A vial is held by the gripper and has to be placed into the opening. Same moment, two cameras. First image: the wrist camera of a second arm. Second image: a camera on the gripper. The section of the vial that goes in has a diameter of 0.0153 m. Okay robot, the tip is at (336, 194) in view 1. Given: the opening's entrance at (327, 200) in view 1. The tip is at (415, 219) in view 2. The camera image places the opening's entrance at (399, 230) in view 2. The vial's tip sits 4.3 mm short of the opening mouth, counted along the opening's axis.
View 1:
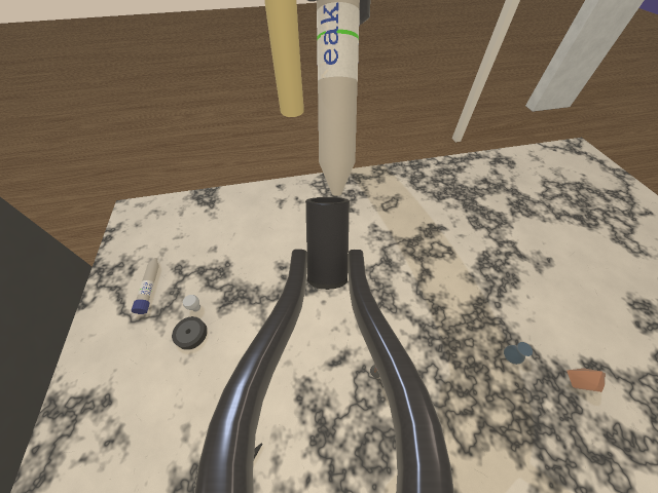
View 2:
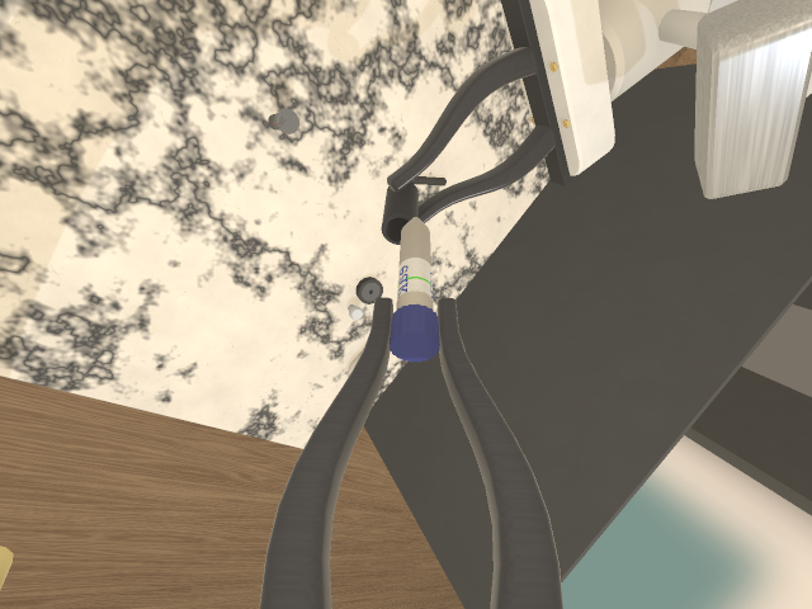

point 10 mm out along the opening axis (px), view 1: (327, 179)
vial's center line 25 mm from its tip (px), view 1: (337, 133)
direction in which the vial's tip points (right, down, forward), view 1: [0.00, 0.95, 0.33]
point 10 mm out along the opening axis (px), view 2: (398, 240)
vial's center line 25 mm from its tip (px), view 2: (415, 246)
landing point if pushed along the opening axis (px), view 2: (415, 215)
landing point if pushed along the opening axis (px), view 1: (336, 204)

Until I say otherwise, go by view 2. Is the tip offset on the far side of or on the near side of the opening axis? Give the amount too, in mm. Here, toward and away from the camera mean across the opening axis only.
10.4 mm to the near side

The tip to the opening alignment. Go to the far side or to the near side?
far side

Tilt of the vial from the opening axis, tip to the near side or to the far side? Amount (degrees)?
0.0 deg

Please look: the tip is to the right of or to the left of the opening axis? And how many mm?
8.8 mm right

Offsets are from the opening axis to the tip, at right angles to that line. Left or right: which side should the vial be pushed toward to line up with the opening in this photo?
left

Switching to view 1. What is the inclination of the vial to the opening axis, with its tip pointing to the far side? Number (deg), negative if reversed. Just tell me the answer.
+0.4
